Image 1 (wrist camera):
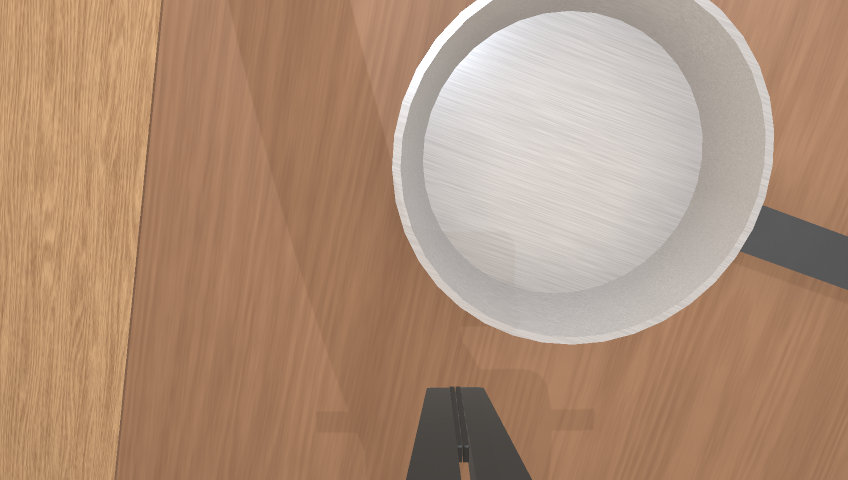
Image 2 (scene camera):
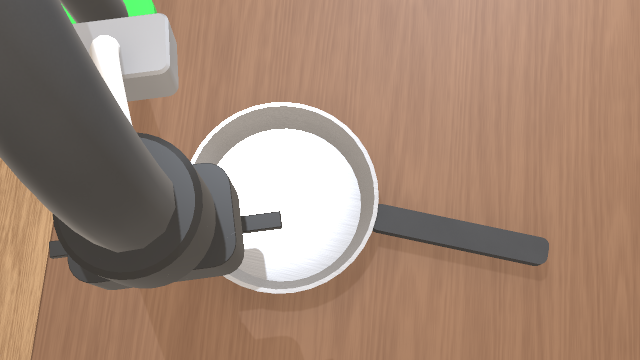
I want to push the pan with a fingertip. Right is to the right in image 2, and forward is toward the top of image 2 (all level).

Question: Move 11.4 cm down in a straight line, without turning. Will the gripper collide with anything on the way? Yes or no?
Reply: Yes
